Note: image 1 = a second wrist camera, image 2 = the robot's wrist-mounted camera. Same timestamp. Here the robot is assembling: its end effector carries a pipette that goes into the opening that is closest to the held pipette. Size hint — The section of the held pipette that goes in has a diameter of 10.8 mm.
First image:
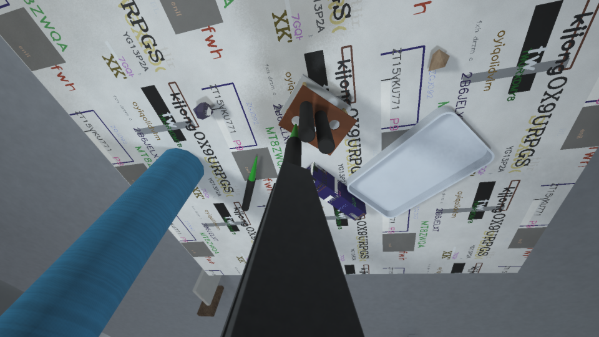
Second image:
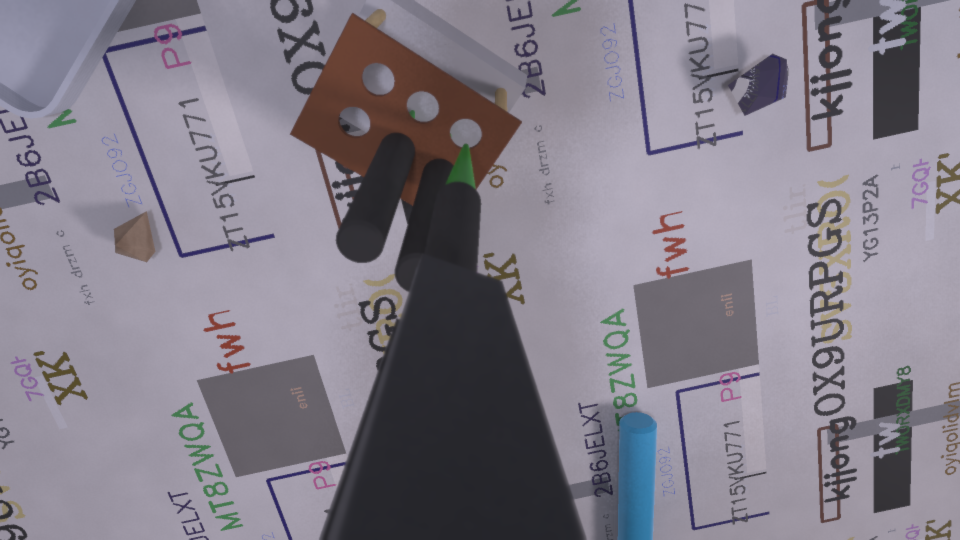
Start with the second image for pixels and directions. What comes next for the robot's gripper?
Shift the pipette 0.7 mm left. Then guide it straight in.
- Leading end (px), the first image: (295, 124)
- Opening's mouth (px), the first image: (296, 121)
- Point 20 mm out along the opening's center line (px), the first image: (296, 127)
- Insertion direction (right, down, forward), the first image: [0.01, -0.49, 0.87]
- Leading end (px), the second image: (465, 146)
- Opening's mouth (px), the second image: (465, 134)
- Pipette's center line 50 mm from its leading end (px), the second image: (458, 204)
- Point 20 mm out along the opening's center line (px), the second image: (462, 153)
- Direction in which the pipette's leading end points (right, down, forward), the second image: [0.03, -0.49, 0.87]
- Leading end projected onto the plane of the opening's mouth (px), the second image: (467, 135)
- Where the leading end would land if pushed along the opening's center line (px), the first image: (296, 121)
